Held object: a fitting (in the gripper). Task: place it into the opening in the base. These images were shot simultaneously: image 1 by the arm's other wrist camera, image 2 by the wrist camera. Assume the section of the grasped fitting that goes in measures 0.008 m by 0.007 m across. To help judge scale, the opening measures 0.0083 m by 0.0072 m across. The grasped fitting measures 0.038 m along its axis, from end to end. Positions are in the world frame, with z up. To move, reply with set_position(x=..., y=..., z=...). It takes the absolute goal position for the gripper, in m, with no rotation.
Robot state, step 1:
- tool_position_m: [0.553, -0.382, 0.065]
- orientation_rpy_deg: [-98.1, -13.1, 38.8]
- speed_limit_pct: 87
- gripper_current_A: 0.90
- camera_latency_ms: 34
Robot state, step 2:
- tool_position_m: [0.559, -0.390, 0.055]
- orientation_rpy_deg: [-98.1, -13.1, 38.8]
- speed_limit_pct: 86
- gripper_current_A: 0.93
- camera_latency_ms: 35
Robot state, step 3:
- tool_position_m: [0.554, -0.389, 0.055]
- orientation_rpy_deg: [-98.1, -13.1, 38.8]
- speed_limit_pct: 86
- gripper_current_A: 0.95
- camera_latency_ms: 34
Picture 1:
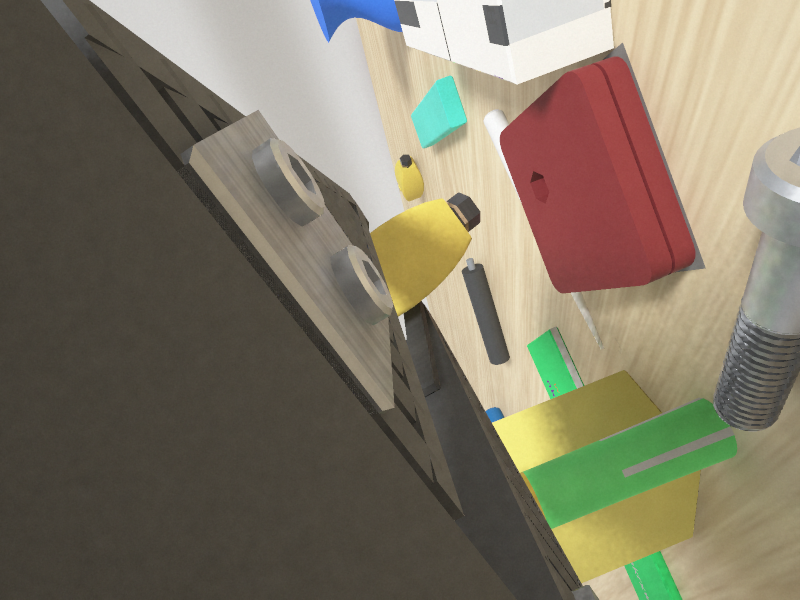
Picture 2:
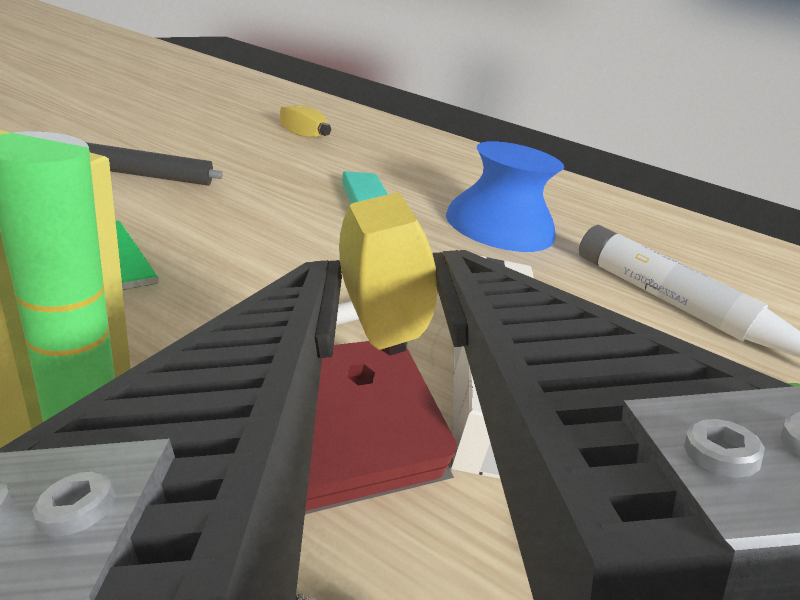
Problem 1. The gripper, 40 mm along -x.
set_position(x=0.514, y=-0.389, z=0.055)
